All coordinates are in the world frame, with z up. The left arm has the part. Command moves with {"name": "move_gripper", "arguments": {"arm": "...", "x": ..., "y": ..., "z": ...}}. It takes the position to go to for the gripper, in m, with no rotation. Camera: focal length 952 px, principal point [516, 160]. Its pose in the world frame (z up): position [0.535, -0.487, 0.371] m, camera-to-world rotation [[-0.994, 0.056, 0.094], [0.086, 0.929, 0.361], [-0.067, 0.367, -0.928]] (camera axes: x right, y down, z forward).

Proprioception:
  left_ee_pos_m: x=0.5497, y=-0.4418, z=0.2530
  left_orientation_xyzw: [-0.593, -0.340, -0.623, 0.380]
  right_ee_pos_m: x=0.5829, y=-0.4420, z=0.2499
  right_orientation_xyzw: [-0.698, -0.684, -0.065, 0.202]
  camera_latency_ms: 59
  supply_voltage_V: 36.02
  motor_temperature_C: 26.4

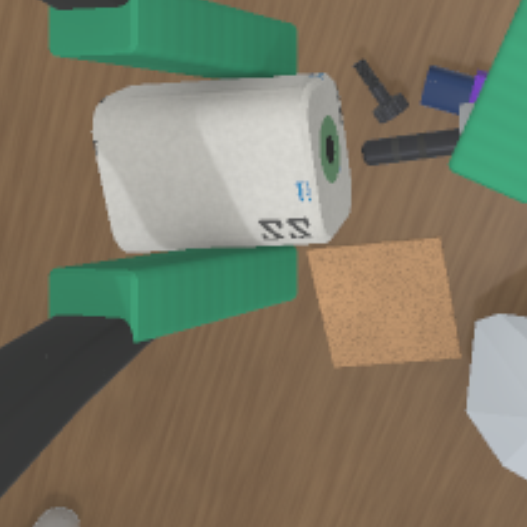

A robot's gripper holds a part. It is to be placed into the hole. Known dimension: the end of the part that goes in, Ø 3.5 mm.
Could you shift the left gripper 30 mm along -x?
{"name": "move_gripper", "arguments": {"arm": "left", "x": 0.5197, "y": -0.4418, "z": 0.2530}}
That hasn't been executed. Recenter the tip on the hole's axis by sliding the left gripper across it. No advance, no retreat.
{"name": "move_gripper", "arguments": {"arm": "left", "x": 0.5497, "y": -0.4434, "z": 0.2549}}
